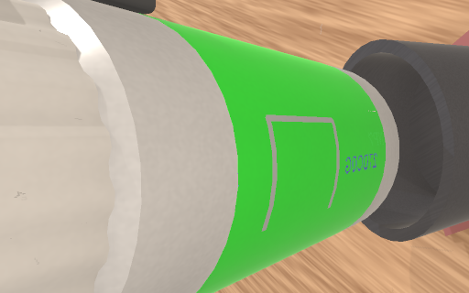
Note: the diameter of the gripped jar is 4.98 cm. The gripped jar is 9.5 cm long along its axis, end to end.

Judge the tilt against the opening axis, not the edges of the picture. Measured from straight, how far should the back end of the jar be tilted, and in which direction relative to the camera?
30°, away from the camera
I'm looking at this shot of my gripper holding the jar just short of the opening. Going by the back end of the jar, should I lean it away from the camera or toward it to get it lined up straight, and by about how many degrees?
Away from the camera, 30°
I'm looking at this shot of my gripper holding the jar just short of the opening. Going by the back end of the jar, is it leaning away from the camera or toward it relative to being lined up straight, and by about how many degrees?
Toward the camera, 30°
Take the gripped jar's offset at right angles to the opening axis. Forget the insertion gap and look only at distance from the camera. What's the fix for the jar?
Move it toward the camera.
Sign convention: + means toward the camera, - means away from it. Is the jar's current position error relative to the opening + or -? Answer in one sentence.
The error is -.
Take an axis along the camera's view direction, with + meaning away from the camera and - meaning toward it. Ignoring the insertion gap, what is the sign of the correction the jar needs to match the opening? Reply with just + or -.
-
